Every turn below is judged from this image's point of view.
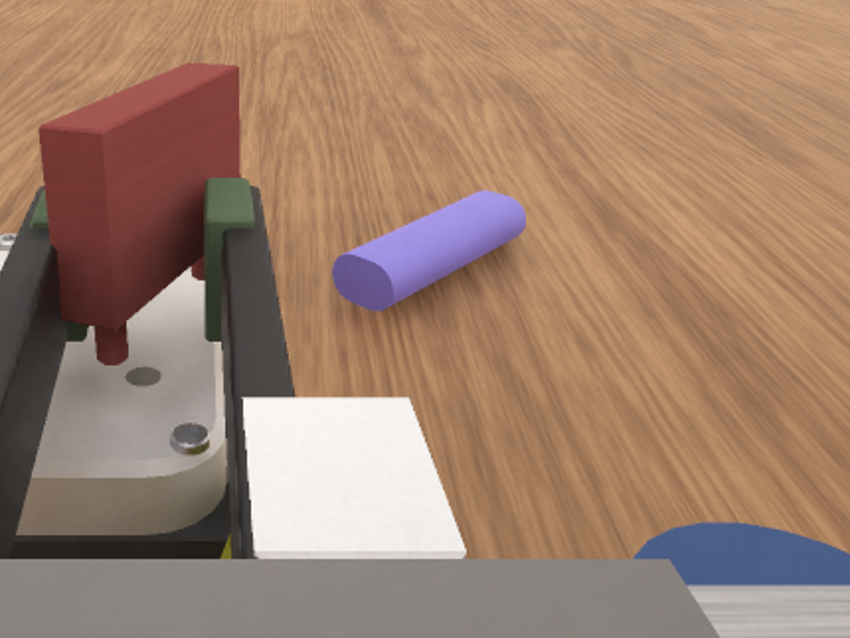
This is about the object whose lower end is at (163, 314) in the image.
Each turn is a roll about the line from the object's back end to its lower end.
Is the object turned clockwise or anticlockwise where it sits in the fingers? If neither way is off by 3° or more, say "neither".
clockwise

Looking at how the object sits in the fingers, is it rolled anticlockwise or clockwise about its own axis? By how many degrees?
clockwise, 25.1°
